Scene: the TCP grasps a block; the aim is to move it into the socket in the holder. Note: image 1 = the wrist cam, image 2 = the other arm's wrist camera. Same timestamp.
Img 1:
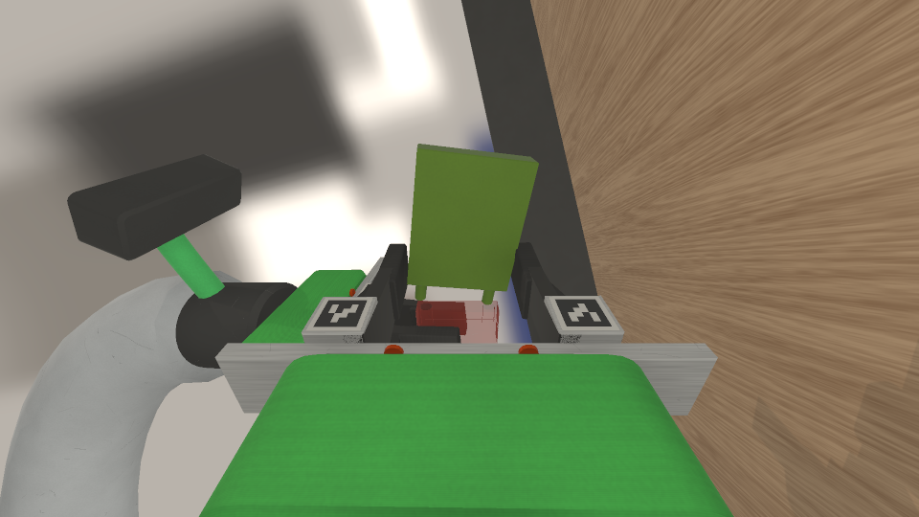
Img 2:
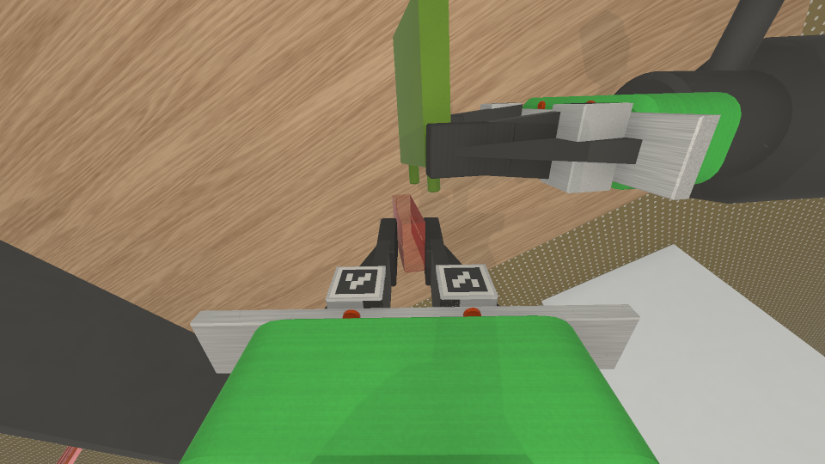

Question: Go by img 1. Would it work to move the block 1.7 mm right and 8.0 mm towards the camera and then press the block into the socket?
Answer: No. That move goes the wrong way. Swing the block's back end 8° left, pivoting on its tip. Twist it 5° clockwise, as seen from its back end. Shift the block 1.7 mm right and 8.0 mm away from the camera. Then slide it straight in.
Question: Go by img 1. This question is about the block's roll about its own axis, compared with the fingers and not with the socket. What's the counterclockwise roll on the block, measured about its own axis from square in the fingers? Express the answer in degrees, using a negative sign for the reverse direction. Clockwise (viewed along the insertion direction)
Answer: 5
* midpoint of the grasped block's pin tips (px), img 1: x=453, y=300
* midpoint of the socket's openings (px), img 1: x=457, y=306
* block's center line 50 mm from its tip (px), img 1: x=469, y=201
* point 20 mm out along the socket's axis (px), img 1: x=456, y=273
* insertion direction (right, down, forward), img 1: [0.02, 0.88, 0.47]
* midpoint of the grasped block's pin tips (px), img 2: x=423, y=187
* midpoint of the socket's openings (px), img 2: x=406, y=207
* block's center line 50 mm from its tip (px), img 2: x=417, y=67
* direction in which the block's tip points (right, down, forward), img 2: [0.06, 0.96, 0.27]
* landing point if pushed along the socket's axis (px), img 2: x=423, y=206
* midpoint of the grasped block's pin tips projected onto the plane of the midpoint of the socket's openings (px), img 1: x=454, y=316
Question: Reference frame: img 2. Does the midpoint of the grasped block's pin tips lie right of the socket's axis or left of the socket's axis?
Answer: right
